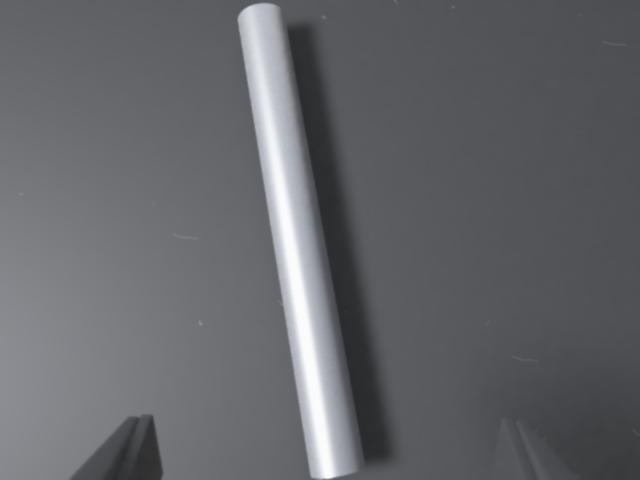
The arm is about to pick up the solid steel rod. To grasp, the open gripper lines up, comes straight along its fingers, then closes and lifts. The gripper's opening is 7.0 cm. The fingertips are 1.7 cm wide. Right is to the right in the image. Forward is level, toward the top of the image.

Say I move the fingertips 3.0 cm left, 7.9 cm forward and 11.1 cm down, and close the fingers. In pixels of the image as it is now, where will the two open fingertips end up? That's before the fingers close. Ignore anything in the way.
[173, 214] and [339, 215]

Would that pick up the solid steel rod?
Yes.

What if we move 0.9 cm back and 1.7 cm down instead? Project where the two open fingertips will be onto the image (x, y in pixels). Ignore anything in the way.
[177, 475] and [477, 478]

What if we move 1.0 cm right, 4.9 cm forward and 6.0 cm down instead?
[248, 263] and [464, 265]

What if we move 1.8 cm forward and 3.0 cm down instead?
[194, 357] and [459, 359]

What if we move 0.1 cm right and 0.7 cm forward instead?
[165, 411] and [497, 414]

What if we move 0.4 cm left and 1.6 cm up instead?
[114, 454] and [499, 458]

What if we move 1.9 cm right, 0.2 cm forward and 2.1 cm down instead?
[262, 422] and [549, 425]

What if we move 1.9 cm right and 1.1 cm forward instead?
[250, 389] and [582, 392]
